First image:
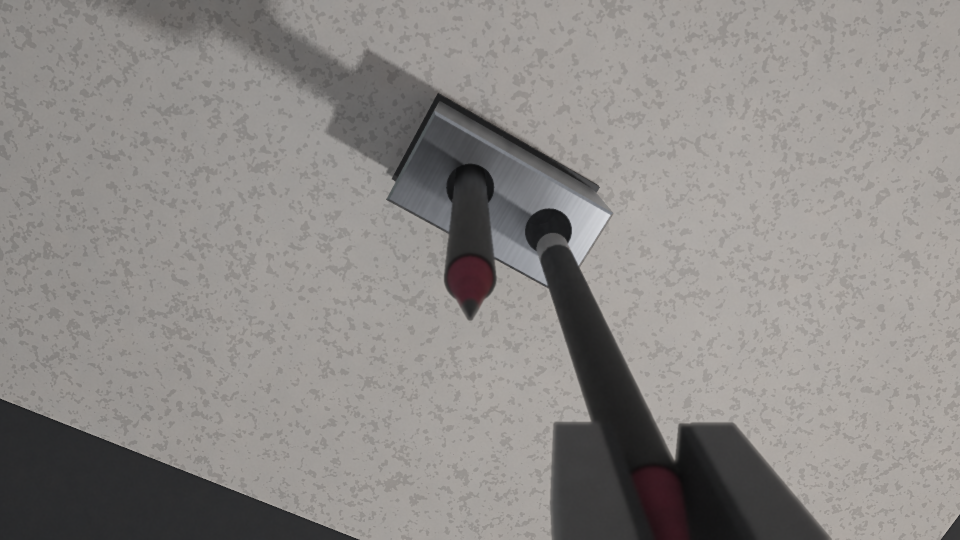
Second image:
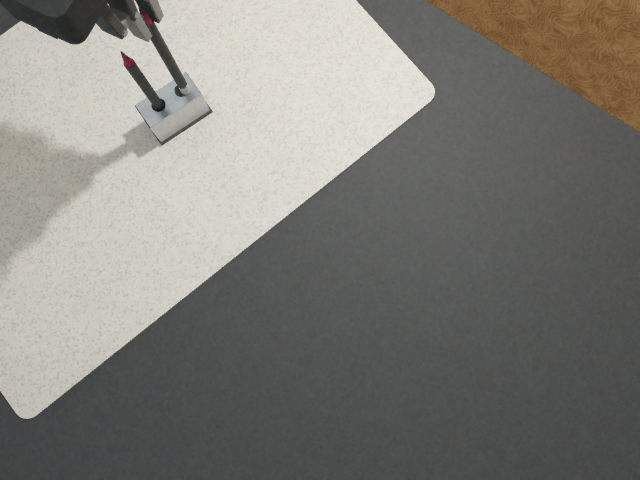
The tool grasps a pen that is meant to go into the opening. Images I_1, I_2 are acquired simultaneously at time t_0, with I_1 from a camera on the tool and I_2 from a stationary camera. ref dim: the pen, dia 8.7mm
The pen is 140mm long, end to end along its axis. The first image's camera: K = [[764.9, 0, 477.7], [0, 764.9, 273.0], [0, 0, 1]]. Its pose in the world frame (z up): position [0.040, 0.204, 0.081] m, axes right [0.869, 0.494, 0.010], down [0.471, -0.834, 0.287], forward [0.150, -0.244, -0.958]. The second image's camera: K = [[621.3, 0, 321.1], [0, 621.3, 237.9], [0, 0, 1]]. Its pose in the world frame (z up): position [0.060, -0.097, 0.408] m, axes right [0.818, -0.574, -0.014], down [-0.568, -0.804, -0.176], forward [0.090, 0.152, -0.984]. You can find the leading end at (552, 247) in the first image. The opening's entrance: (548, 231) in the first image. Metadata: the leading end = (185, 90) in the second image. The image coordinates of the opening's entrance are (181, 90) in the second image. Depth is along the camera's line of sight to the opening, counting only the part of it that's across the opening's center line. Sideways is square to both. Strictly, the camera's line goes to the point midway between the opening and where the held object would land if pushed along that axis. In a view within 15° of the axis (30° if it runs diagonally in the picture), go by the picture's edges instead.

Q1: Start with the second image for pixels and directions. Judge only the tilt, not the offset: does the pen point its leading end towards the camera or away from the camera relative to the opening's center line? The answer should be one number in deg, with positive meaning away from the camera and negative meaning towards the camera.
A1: 0.0
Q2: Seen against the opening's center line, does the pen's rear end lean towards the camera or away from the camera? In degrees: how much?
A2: 0.0 degrees
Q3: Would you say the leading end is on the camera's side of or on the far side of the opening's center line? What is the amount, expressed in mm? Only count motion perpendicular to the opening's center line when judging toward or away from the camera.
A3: Camera's side, 2.9 mm
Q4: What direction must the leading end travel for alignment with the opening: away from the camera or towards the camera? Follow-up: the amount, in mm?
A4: Away, 2.9 mm
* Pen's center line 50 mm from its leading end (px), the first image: (576, 306)
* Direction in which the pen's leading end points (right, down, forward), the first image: [-0.01, -0.29, 0.96]
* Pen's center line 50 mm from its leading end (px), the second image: (171, 65)
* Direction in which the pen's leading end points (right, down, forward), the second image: [0.01, 0.18, 0.98]
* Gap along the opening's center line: 1.4 mm
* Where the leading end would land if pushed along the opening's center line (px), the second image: (185, 91)
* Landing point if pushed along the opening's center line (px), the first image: (551, 246)
